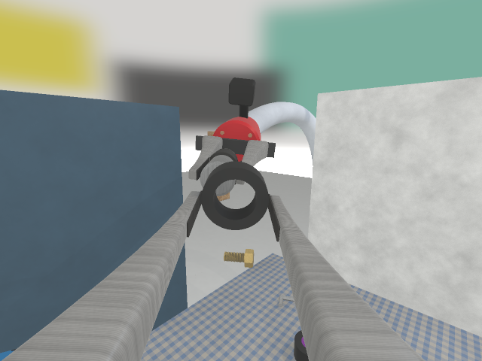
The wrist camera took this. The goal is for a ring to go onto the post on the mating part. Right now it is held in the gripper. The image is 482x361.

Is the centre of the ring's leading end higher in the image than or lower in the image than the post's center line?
Lower
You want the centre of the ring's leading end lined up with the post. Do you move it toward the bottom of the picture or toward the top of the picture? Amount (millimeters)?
7 mm up
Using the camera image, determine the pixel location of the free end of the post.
(217, 179)
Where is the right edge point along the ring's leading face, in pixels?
(266, 191)
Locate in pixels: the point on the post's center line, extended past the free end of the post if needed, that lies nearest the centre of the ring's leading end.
(216, 181)
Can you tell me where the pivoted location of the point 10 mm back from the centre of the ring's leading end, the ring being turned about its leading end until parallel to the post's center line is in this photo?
(235, 194)
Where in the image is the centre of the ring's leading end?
(235, 190)
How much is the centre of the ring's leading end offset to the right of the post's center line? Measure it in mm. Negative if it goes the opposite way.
+13
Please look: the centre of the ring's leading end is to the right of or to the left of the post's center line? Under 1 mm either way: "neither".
Right
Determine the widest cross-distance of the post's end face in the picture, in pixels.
30
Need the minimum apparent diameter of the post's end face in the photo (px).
29
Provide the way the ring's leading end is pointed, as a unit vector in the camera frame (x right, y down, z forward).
[0.00, -0.31, 0.95]
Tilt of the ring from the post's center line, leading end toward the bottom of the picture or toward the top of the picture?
Up
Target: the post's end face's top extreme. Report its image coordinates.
(217, 164)
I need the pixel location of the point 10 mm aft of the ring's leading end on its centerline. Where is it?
(235, 196)
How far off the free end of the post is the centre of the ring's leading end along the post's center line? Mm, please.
Unclear when looking along the axis: probably 0 to 10 mm. A look from the side would help.
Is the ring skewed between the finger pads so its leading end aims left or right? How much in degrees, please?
0 deg
